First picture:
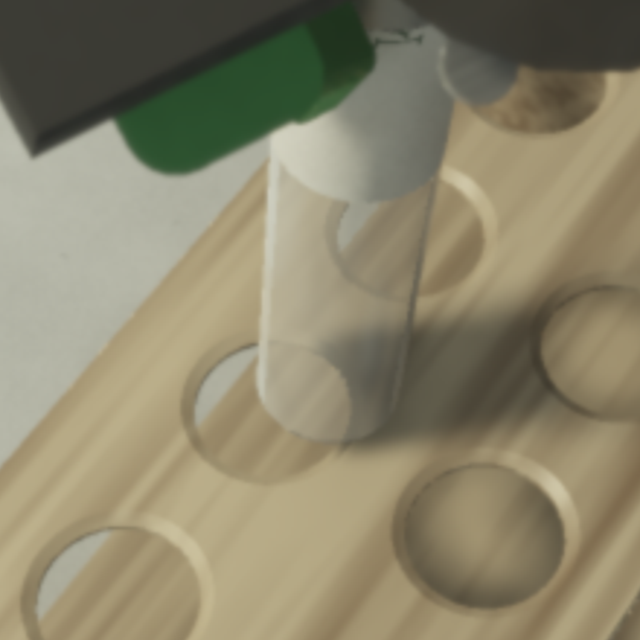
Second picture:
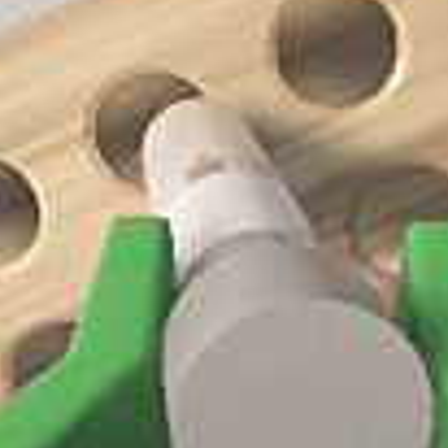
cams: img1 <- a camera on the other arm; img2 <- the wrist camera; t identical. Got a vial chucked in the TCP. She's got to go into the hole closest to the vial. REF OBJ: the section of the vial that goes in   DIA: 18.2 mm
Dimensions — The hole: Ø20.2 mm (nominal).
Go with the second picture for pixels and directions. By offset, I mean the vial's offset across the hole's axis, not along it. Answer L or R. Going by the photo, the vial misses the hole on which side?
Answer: R

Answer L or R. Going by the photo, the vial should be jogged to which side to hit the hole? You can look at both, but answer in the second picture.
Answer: L

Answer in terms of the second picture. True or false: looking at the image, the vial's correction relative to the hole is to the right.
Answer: False

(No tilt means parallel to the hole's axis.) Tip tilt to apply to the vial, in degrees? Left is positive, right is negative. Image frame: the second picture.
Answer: -6°

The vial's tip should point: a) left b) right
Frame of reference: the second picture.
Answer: b

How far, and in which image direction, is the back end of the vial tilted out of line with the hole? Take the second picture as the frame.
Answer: 6° to the right

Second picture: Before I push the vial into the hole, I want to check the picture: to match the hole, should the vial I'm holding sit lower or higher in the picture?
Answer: higher

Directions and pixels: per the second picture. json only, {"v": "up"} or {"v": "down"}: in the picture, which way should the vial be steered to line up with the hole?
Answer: {"v": "up"}
